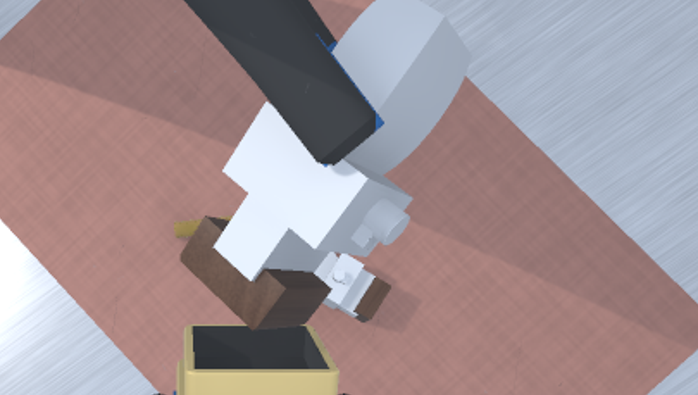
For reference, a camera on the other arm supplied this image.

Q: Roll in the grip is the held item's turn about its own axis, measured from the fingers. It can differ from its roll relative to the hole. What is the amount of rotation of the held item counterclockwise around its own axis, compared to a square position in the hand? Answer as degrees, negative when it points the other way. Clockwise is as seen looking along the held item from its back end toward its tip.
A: -23
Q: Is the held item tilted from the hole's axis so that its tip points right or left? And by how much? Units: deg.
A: left, 32°
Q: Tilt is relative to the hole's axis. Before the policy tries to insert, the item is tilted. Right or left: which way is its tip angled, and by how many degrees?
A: Left, 32 degrees
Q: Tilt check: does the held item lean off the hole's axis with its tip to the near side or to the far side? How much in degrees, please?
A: far side, 5°
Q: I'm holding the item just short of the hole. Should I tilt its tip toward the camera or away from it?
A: Toward the camera.
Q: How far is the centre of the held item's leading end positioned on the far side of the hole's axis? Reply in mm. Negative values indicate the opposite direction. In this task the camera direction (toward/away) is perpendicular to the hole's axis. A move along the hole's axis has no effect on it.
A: 4.7
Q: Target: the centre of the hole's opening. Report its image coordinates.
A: (255, 345)
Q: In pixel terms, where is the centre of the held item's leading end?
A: (242, 294)
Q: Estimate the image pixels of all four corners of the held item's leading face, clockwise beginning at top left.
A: (180, 261), (233, 265), (299, 326), (252, 330)
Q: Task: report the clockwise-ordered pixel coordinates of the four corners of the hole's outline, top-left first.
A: (192, 326), (306, 326), (329, 369), (194, 369)
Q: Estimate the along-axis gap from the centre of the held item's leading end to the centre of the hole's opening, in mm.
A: 9.1 mm
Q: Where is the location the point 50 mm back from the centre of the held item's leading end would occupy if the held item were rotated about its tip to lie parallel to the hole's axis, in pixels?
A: (251, 14)
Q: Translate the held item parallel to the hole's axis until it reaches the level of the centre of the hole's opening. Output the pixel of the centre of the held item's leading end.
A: (240, 337)
